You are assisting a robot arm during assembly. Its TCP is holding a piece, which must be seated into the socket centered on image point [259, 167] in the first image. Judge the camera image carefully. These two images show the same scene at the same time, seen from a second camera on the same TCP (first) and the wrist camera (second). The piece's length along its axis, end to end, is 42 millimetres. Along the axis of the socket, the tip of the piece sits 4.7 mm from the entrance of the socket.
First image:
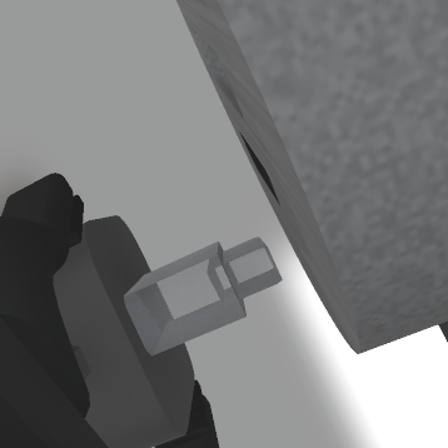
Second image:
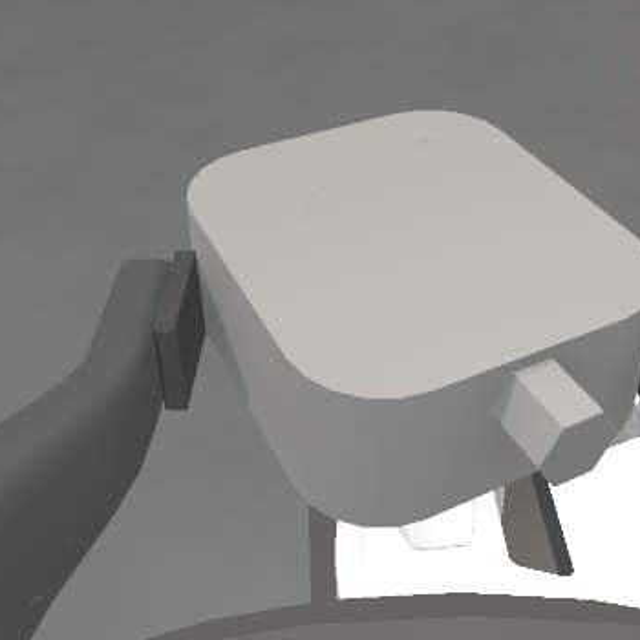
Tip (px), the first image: (270, 257)
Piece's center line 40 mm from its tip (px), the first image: (82, 339)
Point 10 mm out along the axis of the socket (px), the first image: (206, 193)
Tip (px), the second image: (401, 488)
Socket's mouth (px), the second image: (524, 500)
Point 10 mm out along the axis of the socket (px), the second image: (530, 447)
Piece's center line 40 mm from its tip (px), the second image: (410, 239)
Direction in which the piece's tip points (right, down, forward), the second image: [-0.01, 0.84, 0.55]
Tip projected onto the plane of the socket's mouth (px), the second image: (401, 513)
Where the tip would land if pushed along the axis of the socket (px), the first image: (294, 246)
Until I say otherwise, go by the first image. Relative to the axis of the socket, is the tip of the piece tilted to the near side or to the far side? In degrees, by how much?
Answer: Far side, 1°
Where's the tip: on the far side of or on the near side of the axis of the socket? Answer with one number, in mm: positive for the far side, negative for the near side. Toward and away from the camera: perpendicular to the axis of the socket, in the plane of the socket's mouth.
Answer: +6.9
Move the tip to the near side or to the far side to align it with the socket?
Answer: Near side
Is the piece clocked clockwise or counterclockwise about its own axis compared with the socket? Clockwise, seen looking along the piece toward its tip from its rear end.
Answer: Counterclockwise
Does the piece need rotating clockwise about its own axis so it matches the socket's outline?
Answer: Yes
